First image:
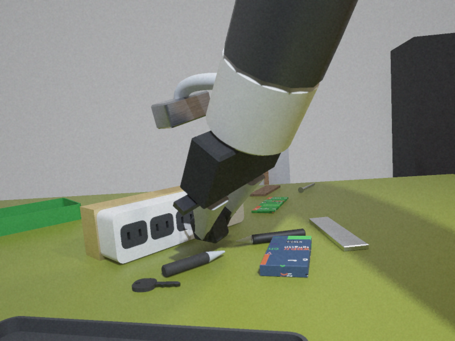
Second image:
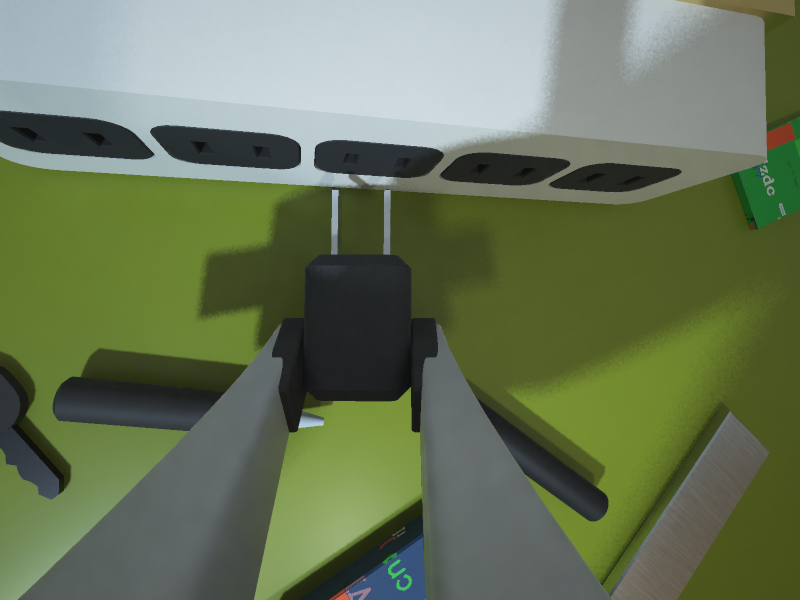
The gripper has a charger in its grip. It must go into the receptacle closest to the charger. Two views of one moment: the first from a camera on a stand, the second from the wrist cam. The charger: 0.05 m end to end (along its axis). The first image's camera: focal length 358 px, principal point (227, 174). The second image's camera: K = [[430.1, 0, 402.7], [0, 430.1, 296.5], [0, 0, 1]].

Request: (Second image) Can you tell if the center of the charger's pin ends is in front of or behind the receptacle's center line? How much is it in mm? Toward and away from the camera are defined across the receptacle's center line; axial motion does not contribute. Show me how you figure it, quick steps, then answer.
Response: The second image: tip at (362, 192), receptacle at (376, 161)
The first image: tip at (189, 223), receptacle at (187, 218)
Let g be the gap along the axis, d the offset away from the second image's camera, and s the offset to the right in the second image
s ≈ -3.6 mm
In the second image it looks 7.4 mm out along the axis: 0.95 g + 0.32 d + 0.01 s = 7.4
In the first image it looks 4.1 mm across the axis (down is positive): 0.87 d - 0.5 s = 4.1
Solving: g = 6.9 mm, d = 2.6 mm
=> 2.6 mm behind
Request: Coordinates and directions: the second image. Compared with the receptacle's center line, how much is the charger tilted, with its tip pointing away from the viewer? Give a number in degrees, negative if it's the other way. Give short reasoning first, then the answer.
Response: If it were straight, the charger would be seen about 75° from end-on
It's seen about 74° from end-on
Its tail end leans 75 - 74 = 1° toward the viewer, so its tip points away from the viewer
=> 1
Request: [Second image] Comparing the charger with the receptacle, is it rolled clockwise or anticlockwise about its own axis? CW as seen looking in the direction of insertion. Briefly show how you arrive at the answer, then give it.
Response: Across its tip, its midline runs from (334, 192) to (390, 192)
Matched to the receptacle, that would run from (333, 190) to (390, 194)
So it's rolled about 13° anticlockwise
=> anticlockwise
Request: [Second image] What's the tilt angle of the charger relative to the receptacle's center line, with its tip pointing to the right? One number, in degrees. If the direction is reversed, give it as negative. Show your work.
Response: Tip at (362, 192)
50 mm back along its center line: (360, 393)
If it were straight, that would be at (362, 392)
The difference has a component of 1.9 px to the left
At about 4.07 px/mm, that's 1.9 / 4.07 = 0.5 mm
Its tail end leans asin(0.5 / 50) = 1° that way, so its tip points to the right
=> 1
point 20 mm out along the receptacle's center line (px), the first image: (198, 221)
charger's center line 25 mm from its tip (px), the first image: (203, 225)
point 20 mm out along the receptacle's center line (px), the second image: (376, 242)
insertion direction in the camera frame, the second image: [0.00, -1.00, 0.02]
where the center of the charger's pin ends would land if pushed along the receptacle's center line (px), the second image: (362, 165)
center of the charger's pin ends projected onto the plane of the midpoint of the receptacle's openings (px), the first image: (185, 222)
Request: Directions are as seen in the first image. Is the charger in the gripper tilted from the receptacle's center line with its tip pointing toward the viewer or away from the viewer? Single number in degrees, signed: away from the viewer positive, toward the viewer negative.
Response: 1
